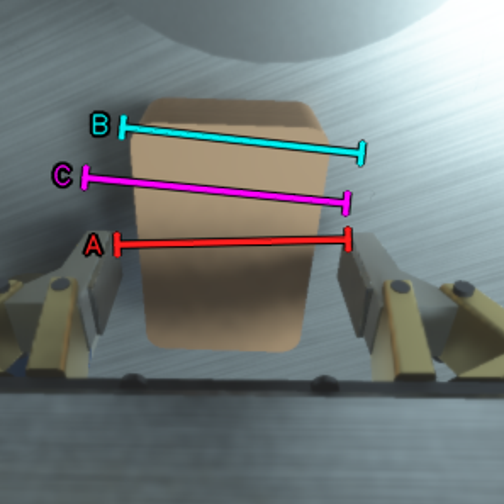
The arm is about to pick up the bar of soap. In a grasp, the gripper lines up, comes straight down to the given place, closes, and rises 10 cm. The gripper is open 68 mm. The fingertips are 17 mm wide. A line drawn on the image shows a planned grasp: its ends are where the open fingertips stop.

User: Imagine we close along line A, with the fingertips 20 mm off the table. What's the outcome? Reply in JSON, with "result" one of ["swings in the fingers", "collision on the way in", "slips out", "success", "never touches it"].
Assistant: {"result": "success"}
